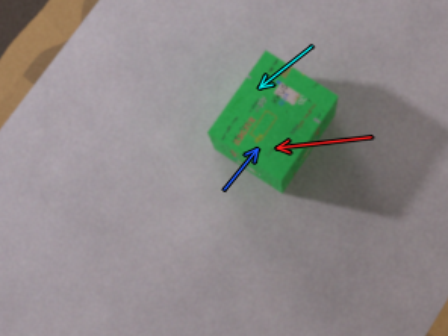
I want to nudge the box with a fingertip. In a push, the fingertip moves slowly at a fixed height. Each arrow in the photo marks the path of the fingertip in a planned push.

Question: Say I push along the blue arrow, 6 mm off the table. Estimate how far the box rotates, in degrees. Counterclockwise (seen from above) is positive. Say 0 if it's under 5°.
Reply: 0

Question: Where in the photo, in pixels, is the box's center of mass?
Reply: [274, 123]
